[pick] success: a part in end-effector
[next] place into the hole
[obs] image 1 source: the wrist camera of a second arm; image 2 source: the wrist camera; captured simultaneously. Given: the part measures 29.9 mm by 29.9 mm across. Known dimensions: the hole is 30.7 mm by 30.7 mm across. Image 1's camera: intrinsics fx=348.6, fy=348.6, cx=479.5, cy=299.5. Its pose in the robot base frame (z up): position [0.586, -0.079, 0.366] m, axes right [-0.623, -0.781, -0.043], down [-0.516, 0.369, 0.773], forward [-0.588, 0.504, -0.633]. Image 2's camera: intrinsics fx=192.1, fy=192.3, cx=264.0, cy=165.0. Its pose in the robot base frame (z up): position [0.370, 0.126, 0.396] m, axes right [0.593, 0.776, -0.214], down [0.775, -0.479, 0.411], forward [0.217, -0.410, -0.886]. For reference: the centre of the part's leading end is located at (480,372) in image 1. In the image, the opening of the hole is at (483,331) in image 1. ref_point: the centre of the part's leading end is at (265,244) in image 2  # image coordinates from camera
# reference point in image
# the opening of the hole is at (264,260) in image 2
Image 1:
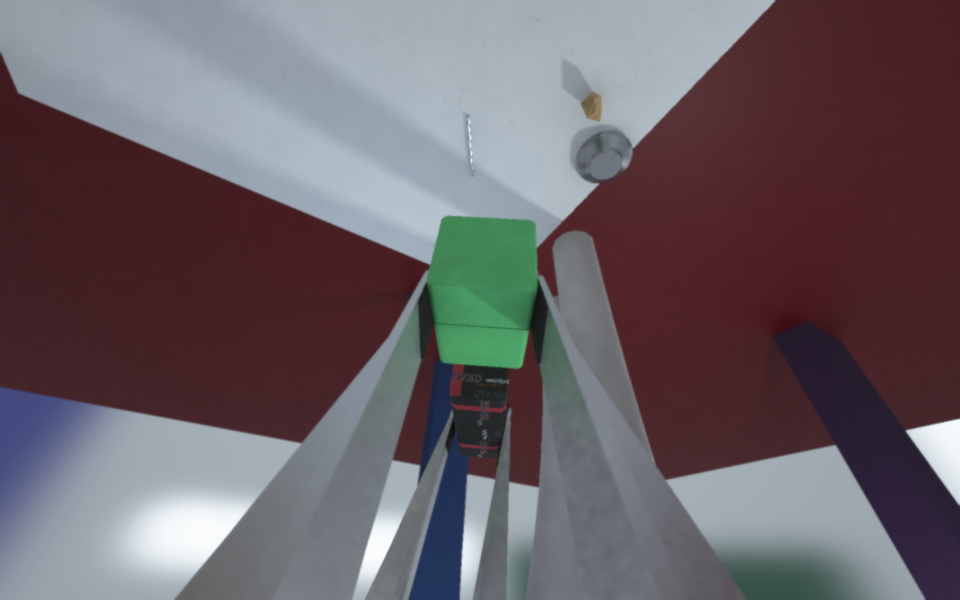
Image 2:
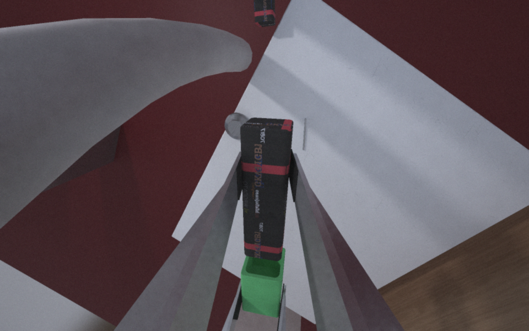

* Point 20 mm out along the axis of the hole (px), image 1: (483,353)
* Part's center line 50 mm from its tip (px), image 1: (480,409)
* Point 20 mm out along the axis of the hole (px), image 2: (265,244)
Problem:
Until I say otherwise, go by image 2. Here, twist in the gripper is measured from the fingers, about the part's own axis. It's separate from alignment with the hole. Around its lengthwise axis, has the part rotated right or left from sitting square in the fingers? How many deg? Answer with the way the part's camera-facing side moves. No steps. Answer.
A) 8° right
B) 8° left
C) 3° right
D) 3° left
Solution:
B
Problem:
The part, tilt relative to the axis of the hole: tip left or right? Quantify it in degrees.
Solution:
0°
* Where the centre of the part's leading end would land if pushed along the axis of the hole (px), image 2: (264,267)
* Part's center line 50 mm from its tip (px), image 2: (266,194)
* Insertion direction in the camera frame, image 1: [0.00, -0.63, -0.78]
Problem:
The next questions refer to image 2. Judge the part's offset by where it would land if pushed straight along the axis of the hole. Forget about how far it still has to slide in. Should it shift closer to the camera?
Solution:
No
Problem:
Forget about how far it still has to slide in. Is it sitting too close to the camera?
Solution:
Yes
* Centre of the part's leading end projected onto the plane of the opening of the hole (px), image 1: (480,344)
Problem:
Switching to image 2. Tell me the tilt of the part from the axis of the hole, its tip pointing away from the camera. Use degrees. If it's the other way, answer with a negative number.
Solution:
0
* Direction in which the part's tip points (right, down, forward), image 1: [0.00, -0.63, -0.78]
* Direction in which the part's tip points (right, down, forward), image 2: [-0.02, 0.91, 0.42]
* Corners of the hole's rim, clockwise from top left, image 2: (252,245), (282,249), (279,278), (244,272)
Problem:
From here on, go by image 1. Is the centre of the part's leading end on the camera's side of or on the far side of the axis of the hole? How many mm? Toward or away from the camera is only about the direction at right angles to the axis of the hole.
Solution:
Camera's side, 7.0 mm
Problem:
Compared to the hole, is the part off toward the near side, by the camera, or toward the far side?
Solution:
Toward the near side, 7.0 mm.
